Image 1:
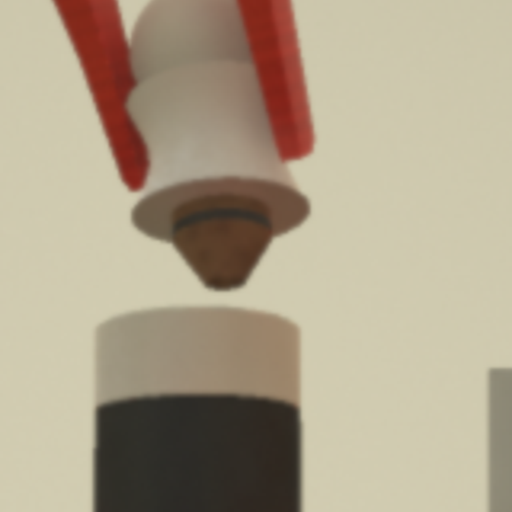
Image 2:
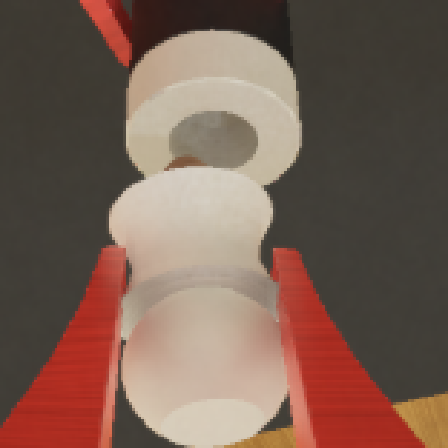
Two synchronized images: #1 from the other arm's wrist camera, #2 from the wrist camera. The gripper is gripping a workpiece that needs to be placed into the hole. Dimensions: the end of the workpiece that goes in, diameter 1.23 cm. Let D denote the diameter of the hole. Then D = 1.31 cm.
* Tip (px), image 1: (224, 283)
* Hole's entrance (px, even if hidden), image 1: (197, 329)
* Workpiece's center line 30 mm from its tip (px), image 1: (212, 69)
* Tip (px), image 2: (185, 167)
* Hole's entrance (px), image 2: (213, 142)
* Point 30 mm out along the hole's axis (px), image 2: (217, 309)
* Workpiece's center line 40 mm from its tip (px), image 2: (212, 417)
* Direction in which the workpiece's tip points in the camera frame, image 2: [-0.08, -0.80, 0.59]
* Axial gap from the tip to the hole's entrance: 5 mm
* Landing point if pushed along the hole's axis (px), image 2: (185, 141)
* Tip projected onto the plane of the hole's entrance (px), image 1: (225, 324)
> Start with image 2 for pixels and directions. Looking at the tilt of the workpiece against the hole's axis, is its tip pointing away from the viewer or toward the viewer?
Toward
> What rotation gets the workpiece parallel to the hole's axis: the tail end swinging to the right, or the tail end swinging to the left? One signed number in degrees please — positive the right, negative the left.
-5
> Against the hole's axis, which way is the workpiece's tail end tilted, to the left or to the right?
Right
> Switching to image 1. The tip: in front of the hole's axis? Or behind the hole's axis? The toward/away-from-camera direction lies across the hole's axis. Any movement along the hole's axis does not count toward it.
In front
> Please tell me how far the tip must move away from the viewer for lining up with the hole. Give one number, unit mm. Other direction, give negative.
2
